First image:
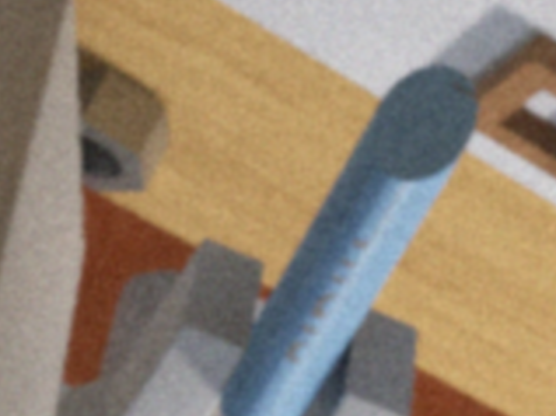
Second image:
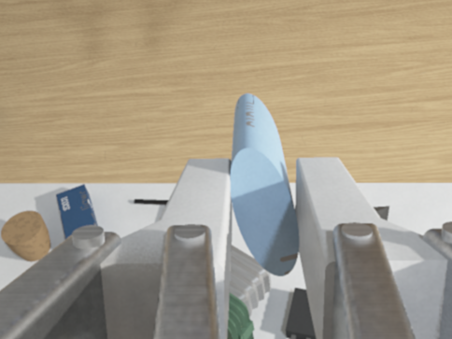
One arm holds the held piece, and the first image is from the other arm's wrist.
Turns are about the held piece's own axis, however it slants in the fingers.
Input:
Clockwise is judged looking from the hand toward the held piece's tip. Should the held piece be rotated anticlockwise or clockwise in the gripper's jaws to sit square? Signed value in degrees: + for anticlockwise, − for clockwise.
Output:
-16
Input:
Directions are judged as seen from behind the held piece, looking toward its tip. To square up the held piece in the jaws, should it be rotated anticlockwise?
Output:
No
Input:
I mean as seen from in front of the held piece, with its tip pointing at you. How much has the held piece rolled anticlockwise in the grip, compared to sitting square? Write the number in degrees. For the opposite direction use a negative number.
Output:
-16
